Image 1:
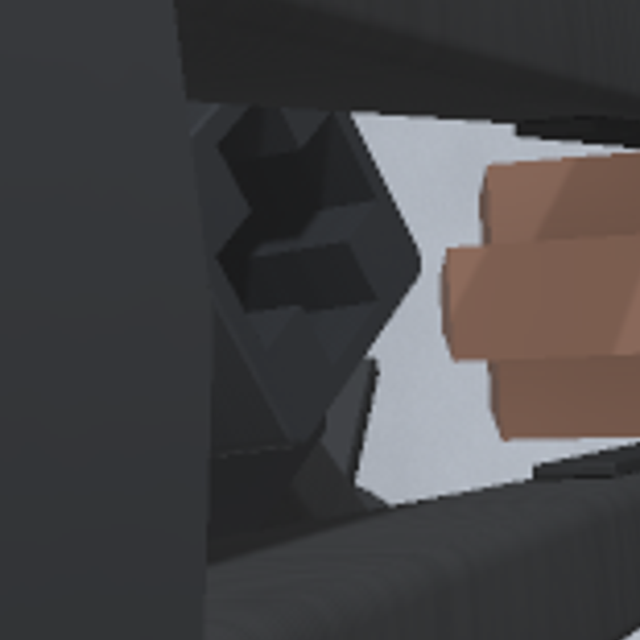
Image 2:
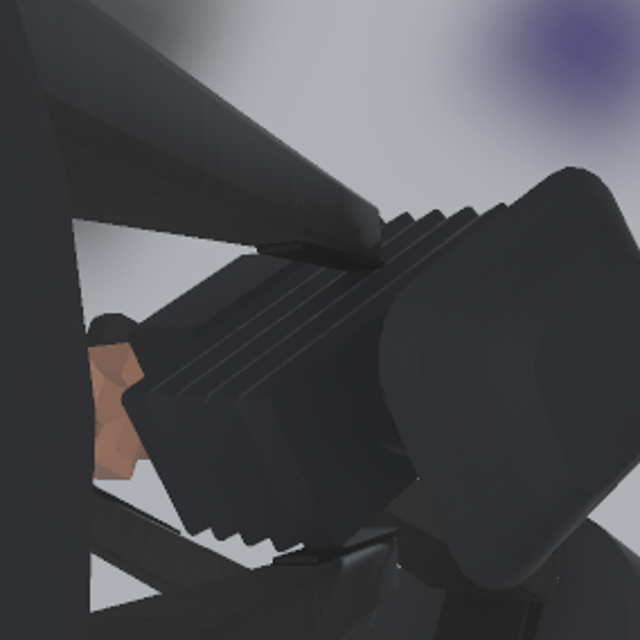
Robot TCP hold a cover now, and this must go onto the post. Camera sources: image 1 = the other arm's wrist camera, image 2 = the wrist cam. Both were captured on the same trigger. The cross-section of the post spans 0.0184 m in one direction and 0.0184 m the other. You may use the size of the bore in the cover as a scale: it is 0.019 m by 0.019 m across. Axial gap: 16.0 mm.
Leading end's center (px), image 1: (300, 226)
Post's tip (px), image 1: (497, 302)
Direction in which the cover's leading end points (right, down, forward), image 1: [0.88, -0.16, -0.44]
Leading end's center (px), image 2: (222, 364)
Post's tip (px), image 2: (140, 410)
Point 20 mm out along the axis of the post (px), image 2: (227, 405)
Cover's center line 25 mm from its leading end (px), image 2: (342, 367)
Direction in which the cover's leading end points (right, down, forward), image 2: [-0.66, -0.01, 0.75]
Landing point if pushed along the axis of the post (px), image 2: (153, 370)
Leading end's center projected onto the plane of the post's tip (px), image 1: (493, 211)
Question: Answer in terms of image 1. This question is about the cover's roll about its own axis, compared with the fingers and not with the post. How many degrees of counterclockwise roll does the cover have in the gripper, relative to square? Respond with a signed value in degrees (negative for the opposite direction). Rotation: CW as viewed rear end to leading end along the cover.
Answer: +29.5
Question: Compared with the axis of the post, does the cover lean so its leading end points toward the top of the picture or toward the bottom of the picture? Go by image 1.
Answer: Up
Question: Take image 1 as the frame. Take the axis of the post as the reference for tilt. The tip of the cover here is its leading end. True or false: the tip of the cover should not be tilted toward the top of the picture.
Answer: True
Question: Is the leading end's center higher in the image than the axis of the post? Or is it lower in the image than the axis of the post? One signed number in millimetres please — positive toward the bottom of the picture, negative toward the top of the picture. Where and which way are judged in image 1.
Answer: -6.2
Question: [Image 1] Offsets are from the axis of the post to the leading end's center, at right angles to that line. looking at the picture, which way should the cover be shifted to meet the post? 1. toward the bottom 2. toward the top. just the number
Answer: 1
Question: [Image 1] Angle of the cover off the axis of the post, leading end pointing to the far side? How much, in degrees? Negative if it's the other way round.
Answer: -0.2
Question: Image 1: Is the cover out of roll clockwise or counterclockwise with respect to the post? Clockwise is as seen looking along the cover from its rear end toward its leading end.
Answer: Clockwise
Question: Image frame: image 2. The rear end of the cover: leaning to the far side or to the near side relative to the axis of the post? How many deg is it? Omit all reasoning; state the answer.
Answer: 2.4 degrees to the near side
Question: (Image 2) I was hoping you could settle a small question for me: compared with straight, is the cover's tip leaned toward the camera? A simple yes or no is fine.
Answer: No
